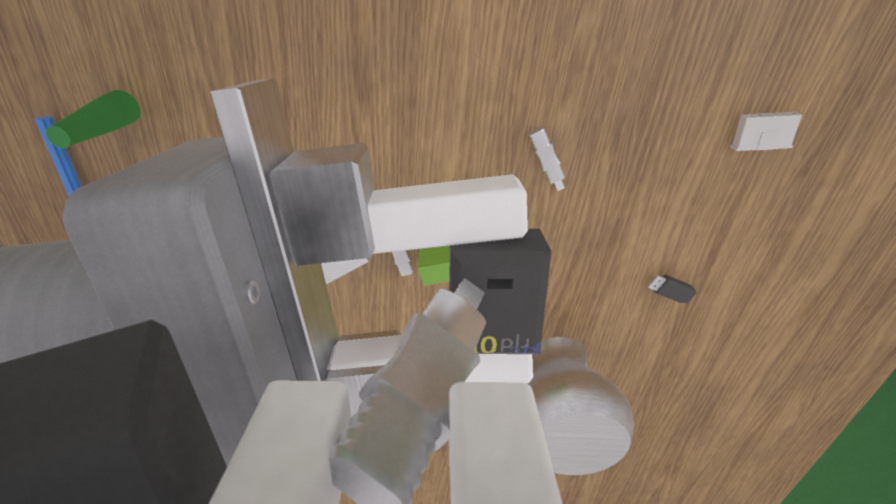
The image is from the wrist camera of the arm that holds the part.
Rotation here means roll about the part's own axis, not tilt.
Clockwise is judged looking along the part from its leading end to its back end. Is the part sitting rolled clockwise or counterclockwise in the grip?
Counterclockwise
